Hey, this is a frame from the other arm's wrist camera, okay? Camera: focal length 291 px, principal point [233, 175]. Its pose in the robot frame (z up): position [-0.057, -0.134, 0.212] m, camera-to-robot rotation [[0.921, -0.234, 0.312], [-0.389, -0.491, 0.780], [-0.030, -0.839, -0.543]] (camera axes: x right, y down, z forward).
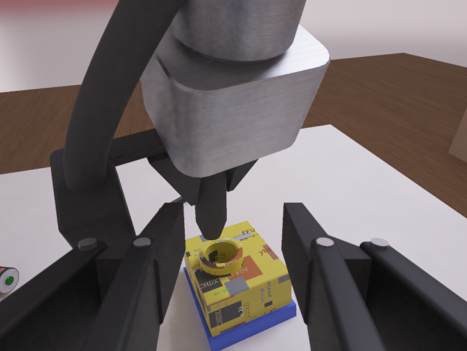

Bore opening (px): [220, 250]
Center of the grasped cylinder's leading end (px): [211, 235]
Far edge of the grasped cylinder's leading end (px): [211, 230]
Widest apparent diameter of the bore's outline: 33 px
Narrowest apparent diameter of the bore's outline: 21 px
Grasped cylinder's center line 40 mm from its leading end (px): [209, 183]
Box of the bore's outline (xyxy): [204, 240, 237, 262]
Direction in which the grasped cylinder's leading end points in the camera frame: [0.00, 0.92, 0.38]
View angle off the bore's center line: 50.9°
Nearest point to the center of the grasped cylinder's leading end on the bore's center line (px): [218, 233]
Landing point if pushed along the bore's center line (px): [214, 253]
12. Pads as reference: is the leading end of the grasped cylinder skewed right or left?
Left
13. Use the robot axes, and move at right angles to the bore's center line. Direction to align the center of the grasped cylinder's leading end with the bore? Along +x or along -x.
+x
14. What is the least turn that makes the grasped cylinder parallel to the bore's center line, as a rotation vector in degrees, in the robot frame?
[1, -5, 1]
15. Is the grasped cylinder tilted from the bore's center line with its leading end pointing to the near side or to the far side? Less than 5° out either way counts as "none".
none
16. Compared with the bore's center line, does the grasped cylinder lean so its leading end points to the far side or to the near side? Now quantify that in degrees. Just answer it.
Near side, 1.9°
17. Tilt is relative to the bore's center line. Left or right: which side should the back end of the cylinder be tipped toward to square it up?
Left
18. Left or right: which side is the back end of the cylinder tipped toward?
Right
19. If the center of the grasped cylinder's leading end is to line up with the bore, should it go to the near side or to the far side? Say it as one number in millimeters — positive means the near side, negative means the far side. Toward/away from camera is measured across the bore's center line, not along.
-1.4
